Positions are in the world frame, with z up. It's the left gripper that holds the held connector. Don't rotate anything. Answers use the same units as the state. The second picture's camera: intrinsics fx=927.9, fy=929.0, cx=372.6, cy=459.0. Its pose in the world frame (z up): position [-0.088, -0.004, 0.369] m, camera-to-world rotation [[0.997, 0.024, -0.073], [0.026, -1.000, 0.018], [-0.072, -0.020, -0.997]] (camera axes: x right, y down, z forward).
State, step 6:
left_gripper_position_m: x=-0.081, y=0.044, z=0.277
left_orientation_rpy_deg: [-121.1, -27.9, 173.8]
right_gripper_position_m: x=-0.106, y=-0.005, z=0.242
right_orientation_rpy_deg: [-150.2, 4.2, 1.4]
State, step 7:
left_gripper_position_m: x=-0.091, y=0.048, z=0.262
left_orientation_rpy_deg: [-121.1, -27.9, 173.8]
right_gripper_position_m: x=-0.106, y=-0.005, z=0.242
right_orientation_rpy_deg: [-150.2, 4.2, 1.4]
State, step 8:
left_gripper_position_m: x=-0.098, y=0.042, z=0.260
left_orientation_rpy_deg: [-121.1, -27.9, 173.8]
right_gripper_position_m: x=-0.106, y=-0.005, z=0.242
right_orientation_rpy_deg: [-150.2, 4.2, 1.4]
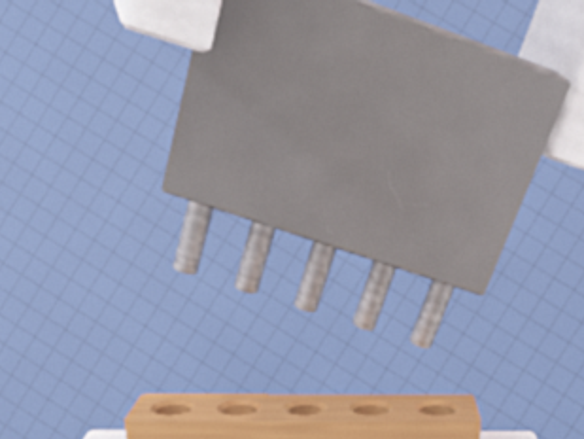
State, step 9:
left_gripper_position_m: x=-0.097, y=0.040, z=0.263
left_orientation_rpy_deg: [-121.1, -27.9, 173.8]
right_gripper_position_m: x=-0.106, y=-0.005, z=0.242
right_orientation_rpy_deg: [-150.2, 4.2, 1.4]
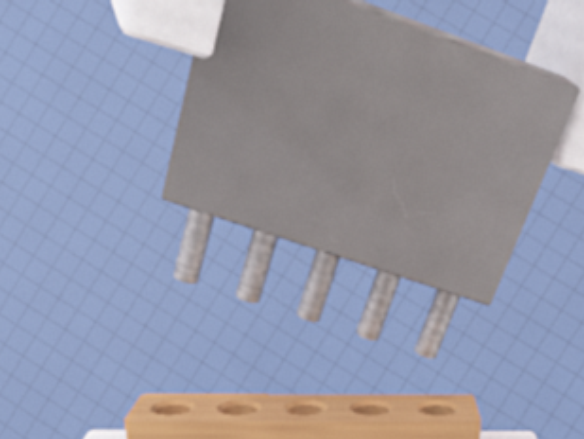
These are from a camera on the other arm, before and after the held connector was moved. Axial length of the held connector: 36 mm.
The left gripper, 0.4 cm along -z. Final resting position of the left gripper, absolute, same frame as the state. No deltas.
x=-0.097, y=0.040, z=0.259
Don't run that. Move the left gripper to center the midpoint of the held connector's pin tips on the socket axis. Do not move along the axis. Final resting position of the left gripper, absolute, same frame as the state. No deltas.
x=-0.096, y=0.035, z=0.273
